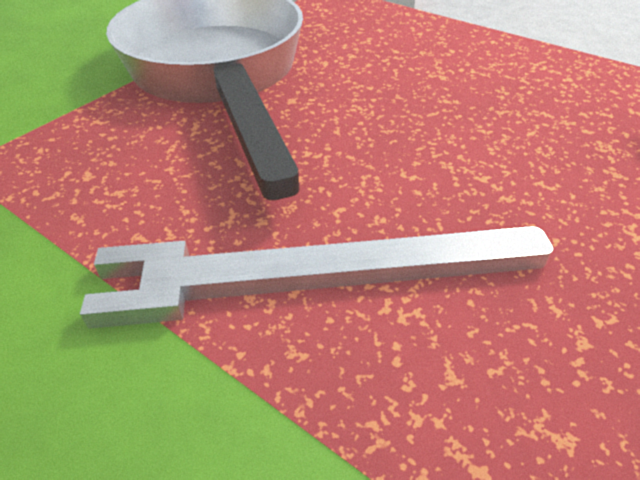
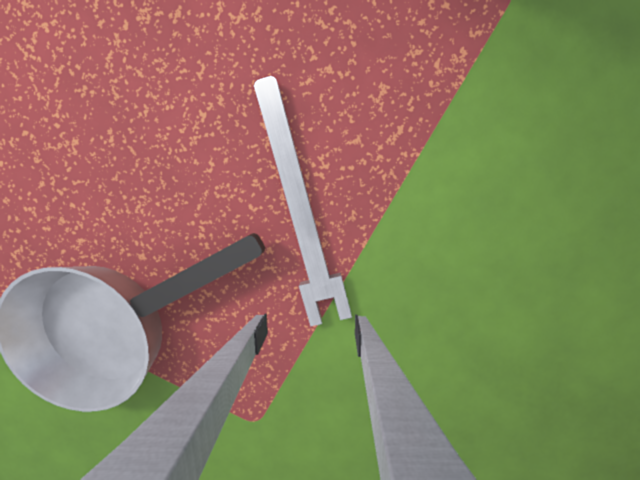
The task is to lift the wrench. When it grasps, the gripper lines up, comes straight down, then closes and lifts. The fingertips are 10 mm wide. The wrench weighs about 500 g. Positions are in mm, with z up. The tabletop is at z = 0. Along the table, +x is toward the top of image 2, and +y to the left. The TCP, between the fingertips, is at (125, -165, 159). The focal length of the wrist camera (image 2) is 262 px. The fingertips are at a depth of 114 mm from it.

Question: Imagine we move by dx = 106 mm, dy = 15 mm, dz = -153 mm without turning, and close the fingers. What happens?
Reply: A finger hits the wrench on the way in.

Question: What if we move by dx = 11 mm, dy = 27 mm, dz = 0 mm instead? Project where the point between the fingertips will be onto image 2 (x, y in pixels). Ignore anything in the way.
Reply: (247, 300)

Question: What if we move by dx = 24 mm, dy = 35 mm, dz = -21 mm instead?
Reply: (245, 256)

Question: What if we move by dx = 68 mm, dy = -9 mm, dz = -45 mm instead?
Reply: (332, 169)

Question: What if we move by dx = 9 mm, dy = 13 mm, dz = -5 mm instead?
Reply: (282, 298)

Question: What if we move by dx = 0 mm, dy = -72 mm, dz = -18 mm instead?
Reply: (460, 308)

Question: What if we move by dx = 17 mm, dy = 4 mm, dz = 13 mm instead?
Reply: (298, 300)

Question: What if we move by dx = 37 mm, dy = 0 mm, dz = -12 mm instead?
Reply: (313, 235)

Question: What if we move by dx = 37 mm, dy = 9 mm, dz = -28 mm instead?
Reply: (297, 230)
